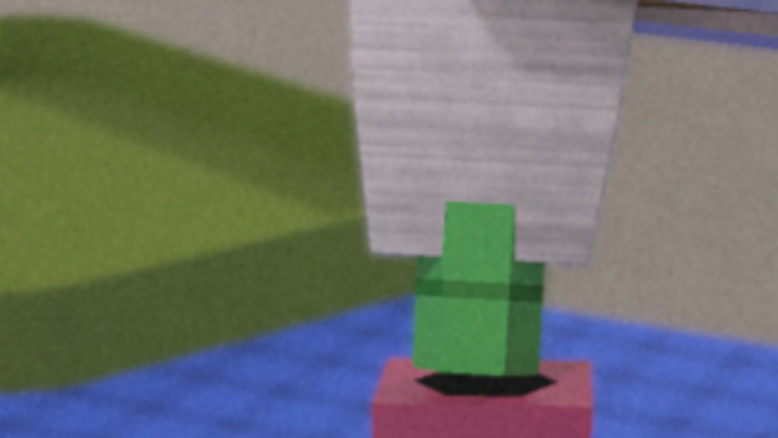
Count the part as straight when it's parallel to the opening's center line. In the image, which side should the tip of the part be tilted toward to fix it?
Right

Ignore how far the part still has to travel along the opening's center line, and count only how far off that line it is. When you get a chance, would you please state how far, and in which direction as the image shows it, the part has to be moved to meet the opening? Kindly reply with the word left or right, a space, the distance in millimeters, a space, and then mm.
right 0.6 mm

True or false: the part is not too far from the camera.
True

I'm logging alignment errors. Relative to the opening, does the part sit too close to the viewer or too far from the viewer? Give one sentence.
It sits too close to the viewer.

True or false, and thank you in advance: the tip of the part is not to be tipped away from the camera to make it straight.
False
